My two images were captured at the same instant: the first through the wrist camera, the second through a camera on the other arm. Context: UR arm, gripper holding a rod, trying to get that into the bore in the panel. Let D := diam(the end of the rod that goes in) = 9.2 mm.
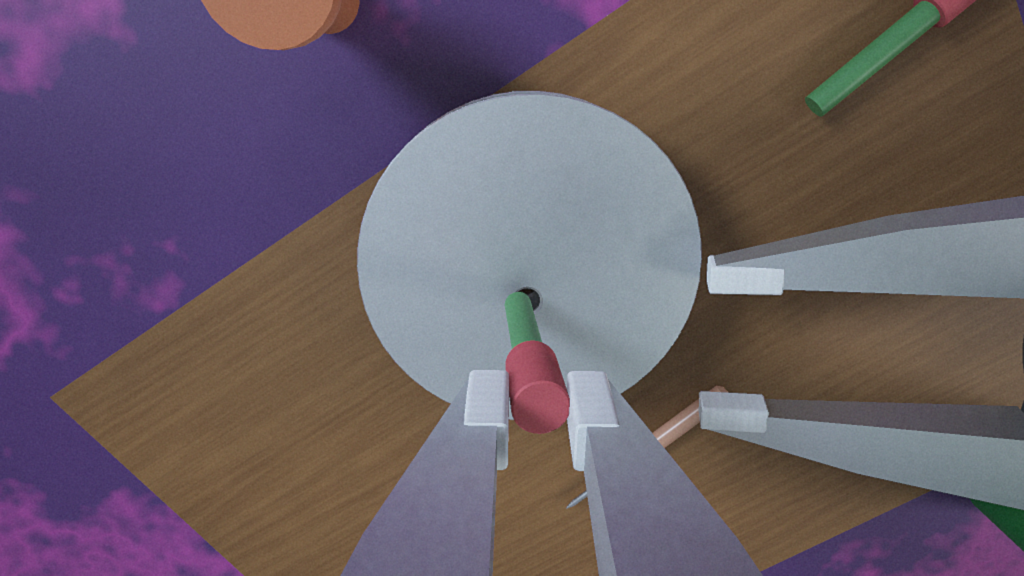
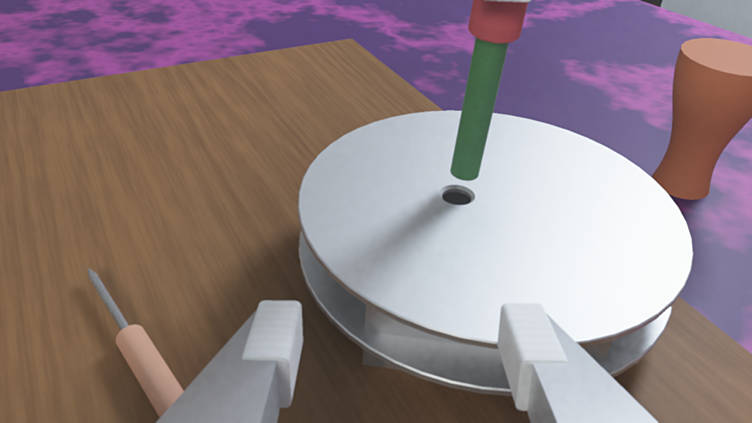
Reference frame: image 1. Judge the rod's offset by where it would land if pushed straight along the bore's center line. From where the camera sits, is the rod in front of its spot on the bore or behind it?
in front

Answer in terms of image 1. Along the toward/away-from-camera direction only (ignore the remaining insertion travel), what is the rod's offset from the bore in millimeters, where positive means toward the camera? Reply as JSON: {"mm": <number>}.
{"mm": 2}

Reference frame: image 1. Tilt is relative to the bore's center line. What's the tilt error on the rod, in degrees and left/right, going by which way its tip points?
3° left

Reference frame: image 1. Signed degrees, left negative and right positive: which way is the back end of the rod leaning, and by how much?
+3°

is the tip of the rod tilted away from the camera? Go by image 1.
yes

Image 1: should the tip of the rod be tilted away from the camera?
no

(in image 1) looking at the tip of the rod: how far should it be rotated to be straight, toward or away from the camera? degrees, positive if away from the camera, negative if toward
-2°

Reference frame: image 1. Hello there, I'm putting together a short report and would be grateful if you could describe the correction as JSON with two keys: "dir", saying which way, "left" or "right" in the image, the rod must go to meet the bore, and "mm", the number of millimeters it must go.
{"dir": "right", "mm": 3}

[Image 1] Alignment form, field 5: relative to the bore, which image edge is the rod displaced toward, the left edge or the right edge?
Left edge

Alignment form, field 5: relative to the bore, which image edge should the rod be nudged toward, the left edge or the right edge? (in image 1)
Right edge
